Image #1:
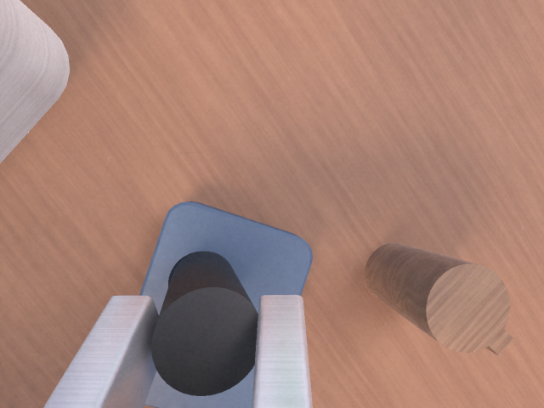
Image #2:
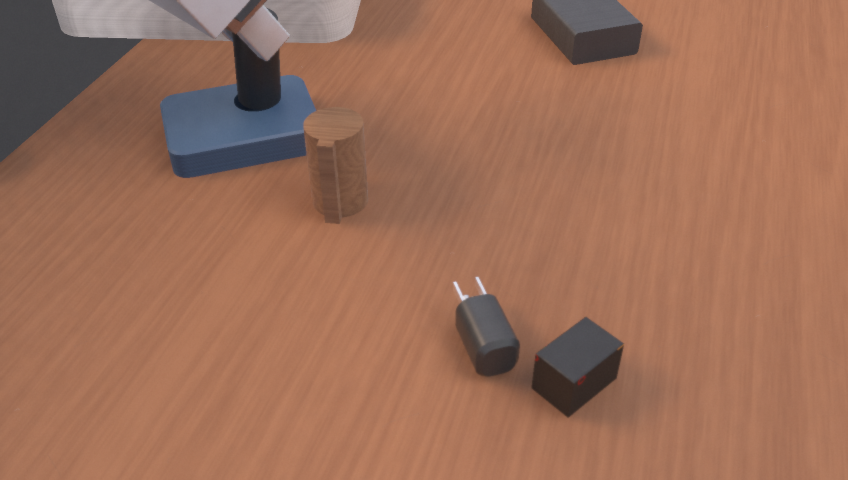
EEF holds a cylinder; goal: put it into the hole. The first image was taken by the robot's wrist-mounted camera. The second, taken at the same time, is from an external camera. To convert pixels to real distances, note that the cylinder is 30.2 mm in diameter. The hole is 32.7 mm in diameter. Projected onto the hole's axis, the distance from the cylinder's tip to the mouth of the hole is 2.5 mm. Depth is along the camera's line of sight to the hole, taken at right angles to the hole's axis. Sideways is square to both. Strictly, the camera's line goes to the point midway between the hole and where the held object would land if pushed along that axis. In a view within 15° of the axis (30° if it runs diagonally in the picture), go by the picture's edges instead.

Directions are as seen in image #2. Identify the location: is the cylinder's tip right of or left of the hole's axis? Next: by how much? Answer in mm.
2.0 mm right
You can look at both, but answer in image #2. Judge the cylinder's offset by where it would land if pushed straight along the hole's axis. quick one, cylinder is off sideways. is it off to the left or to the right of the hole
to the right
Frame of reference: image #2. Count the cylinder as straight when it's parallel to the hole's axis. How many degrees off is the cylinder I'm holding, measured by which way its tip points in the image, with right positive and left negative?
-4.0°
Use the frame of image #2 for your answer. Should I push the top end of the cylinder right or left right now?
Left
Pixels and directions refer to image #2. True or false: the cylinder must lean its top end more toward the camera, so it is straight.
False
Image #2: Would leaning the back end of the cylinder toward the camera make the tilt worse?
Yes
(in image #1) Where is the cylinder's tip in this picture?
(203, 282)
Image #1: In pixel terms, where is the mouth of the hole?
(202, 284)
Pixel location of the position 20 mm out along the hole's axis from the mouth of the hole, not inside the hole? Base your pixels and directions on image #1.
(195, 297)
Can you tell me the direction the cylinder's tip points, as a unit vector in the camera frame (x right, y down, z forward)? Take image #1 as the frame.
[-0.25, -0.02, 0.97]
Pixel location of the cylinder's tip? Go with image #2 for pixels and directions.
(259, 95)
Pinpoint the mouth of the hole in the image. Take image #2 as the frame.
(257, 99)
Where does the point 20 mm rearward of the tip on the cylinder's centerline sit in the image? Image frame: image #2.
(258, 73)
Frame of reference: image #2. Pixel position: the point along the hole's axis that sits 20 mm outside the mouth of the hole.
(253, 74)
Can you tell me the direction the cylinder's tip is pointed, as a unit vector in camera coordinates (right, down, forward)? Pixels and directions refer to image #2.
[-0.09, 0.66, 0.74]
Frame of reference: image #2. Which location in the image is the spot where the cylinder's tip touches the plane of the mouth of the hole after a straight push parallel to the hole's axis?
(260, 98)
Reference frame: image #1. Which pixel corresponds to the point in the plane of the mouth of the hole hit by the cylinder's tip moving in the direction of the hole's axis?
(204, 280)
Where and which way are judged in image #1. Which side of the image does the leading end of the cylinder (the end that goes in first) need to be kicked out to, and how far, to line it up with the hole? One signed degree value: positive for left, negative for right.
-7.8°
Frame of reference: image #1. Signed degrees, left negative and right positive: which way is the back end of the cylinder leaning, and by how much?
+7.8°
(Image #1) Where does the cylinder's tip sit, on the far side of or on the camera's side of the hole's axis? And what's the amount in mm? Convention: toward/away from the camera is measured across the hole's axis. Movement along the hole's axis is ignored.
2.0 mm to the camera's side
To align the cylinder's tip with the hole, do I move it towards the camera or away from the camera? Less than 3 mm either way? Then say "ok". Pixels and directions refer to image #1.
ok
